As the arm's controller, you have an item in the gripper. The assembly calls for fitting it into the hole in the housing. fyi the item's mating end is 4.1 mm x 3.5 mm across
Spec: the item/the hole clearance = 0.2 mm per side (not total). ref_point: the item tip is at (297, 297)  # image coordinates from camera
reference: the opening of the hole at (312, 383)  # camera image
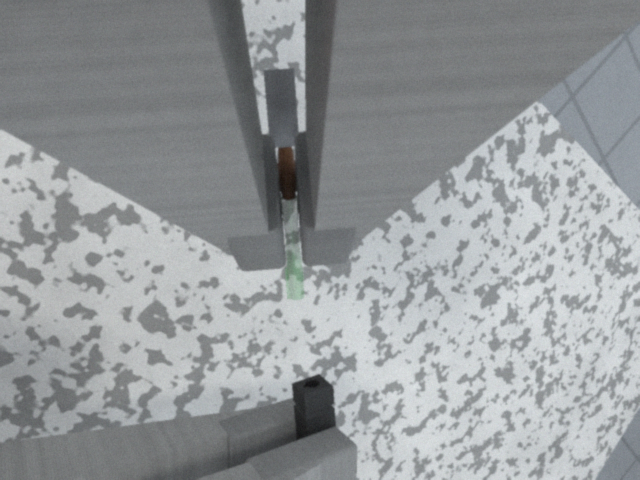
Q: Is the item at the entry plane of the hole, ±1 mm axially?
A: No

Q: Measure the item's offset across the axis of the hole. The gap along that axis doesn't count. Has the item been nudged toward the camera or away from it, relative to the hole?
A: Toward it

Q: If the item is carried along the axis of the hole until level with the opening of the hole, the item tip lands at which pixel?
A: (305, 400)

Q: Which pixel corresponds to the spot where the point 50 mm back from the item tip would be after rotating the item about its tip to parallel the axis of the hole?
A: (279, 79)

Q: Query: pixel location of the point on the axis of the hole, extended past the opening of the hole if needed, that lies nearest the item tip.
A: (304, 286)

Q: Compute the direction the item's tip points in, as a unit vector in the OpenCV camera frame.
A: [0.06, 0.97, 0.25]

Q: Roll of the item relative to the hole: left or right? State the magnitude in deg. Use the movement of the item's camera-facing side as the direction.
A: Can't tell exactly from this view: somewhere between 47 degrees left and 20 degrees left. A closer look or another angle would help.
